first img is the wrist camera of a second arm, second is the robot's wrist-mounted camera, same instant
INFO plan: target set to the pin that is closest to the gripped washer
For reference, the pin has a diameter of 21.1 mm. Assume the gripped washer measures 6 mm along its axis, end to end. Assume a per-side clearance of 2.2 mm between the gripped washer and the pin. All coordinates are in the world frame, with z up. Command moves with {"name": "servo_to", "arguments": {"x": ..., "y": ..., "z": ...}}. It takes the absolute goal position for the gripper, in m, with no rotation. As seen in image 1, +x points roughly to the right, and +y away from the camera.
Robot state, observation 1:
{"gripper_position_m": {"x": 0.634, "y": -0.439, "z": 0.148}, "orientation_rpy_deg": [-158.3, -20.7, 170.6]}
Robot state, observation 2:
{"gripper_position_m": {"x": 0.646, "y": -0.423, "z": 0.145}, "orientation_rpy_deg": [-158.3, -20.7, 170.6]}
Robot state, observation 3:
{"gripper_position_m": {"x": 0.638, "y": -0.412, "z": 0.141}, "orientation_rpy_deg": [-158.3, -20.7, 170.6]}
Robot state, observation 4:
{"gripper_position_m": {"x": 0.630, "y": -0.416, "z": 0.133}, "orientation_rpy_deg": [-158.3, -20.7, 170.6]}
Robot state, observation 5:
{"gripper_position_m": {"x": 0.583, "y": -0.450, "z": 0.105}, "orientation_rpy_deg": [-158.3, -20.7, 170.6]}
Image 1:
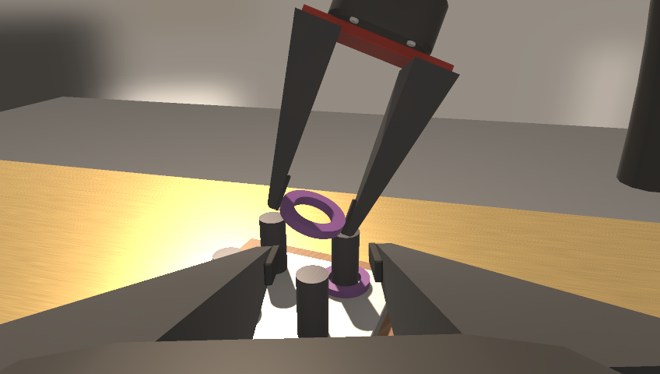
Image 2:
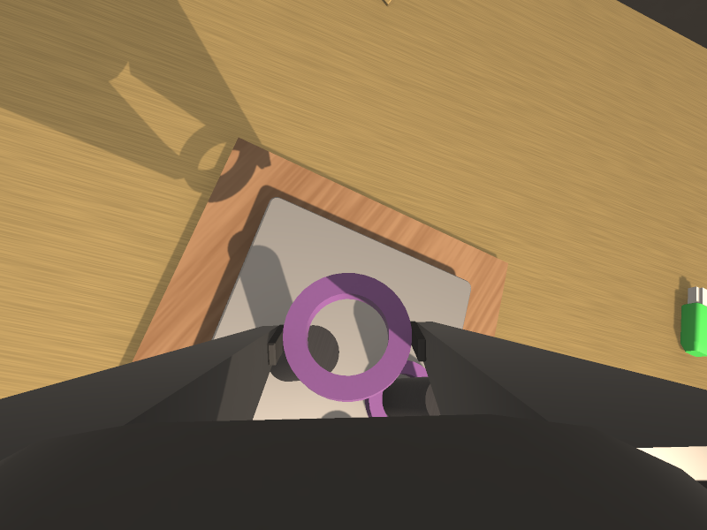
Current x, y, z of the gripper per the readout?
{"x": 0.583, "y": -0.450, "z": 0.105}

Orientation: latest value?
[-158.3, -20.7, 170.6]
